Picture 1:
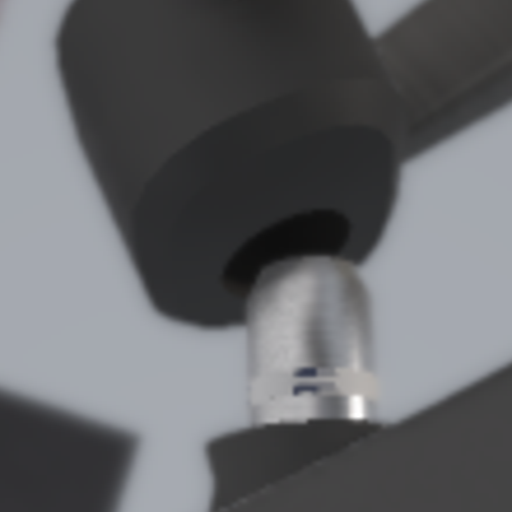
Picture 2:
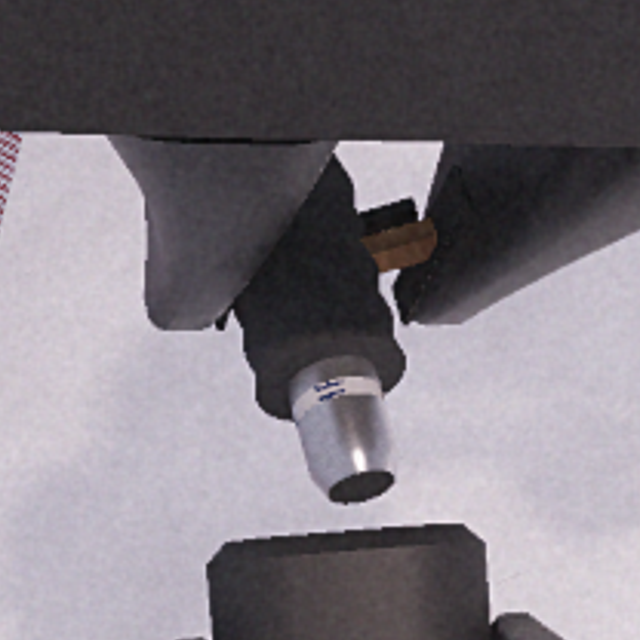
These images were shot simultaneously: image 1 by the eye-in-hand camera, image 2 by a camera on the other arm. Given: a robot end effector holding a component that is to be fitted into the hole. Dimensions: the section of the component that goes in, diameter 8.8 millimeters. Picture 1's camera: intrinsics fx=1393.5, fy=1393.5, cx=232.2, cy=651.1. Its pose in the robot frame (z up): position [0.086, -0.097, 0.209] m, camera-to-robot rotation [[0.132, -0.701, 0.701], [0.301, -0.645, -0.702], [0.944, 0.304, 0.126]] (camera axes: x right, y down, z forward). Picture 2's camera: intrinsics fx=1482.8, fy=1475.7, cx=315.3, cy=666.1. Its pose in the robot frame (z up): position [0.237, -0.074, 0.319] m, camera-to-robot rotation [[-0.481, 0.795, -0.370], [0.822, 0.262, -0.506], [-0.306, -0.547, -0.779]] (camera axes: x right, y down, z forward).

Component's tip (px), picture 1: [308, 273]
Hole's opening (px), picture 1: [286, 255]
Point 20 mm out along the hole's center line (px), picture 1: [402, 498]
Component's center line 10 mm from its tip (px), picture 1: [313, 419]
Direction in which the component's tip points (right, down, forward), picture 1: [-0.03, -1.00, 0.05]
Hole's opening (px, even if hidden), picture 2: [315, 536]
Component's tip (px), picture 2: [361, 487]
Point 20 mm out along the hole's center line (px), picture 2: [298, 322]
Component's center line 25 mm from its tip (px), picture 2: [299, 266]
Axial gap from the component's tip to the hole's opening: 4.2 mm
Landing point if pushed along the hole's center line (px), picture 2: [364, 532]
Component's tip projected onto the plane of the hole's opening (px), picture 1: [284, 221]
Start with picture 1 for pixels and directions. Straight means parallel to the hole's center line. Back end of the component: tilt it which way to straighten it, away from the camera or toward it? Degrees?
Toward the camera, 6°
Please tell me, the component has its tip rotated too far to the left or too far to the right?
Too far to the right.
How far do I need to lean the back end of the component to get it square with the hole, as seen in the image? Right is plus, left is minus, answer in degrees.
23°
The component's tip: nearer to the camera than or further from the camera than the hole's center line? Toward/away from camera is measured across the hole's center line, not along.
Nearer
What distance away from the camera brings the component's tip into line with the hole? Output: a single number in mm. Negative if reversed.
4.5
